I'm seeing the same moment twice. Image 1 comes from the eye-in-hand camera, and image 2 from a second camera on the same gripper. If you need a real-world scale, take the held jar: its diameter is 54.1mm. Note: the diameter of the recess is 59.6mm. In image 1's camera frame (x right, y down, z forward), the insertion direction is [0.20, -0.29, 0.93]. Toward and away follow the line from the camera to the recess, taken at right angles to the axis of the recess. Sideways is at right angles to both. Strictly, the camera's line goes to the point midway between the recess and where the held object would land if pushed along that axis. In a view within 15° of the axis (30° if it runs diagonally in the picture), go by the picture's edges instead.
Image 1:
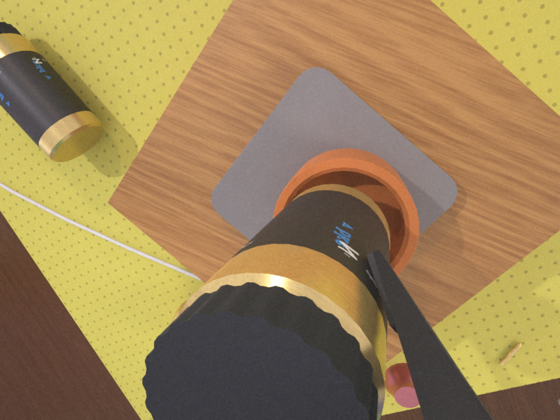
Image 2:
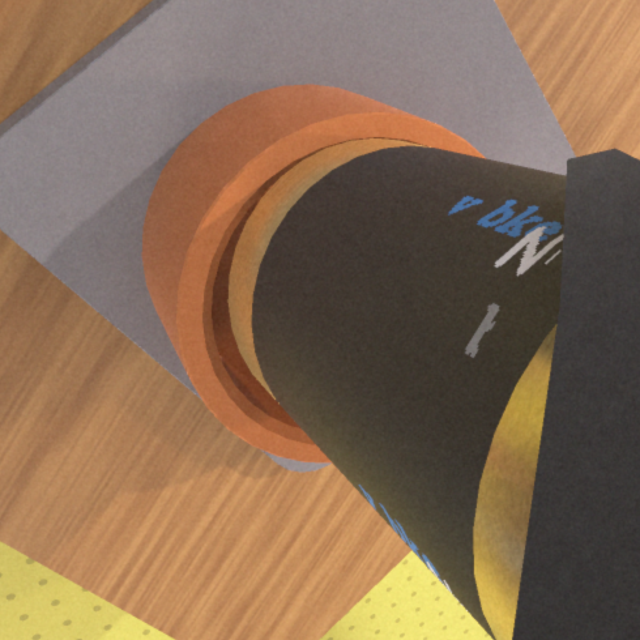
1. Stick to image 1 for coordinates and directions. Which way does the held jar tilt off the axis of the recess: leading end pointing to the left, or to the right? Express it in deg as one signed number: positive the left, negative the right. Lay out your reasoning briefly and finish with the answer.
Leading end at [333, 236]
50 mm back along its center line: [311, 283]
If it were straight, that would be at [325, 286]
The difference has a component of 13.7 px to the left
At about 2.75 px/mm, that's 13.7 / 2.75 = 5.0 mm
Its tail end leans asin(5.0 / 50) = 6° that way, so its leading end points to the right
=> -6

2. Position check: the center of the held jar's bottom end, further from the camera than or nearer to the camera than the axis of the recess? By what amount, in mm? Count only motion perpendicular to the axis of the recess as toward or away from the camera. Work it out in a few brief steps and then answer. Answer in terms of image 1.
Image 1: leading end at [333, 236], recess at [342, 230]
Image 2: leading end at [368, 284], recess at [370, 302]
Let g be the gap along the axis, d the offset away from image 1's camera, and s the offset to the right in image 1
s ≈ -4.2 mm
In image 1 it looks 3.5 mm out along the axis: 0.35 g + 0.94 d + 0.03 s = 3.5
In image 2 it looks -2.5 mm out along the axis: 0.53 g - 0.75 d + 0.4 s = -2.5
Solving: g = 2.6 mm, d = 2.9 mm
=> Further, 2.9 mm

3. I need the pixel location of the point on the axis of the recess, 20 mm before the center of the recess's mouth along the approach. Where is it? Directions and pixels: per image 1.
[341, 246]

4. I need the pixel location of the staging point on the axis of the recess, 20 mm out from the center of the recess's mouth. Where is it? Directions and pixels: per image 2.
[415, 343]

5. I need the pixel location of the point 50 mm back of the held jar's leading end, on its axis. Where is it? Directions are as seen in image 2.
[523, 372]

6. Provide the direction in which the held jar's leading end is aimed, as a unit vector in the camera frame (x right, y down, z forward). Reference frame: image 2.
[-0.52, -0.29, 0.81]

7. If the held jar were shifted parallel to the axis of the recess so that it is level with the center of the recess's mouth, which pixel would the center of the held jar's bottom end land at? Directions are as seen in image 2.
[363, 279]

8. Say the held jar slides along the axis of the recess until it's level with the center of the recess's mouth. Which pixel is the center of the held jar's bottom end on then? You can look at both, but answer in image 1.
[333, 234]

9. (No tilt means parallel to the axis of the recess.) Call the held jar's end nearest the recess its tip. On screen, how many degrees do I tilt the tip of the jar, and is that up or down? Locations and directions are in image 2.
5°, up
